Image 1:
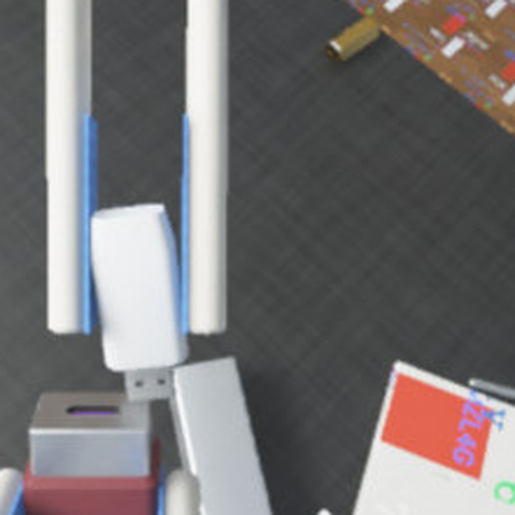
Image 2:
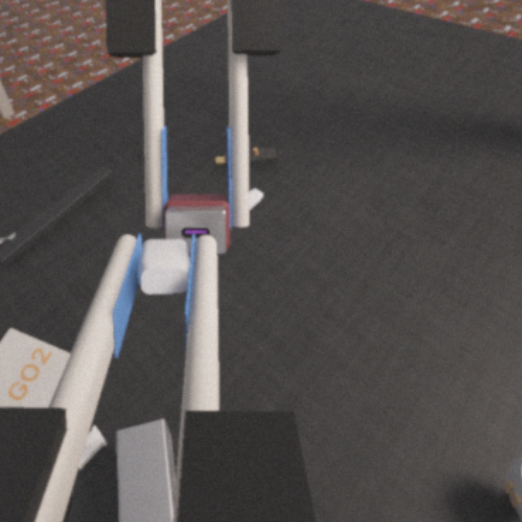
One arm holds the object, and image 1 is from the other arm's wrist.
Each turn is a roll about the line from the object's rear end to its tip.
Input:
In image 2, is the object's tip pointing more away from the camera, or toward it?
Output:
away

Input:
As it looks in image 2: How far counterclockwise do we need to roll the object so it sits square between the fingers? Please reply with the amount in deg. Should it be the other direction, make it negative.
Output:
0
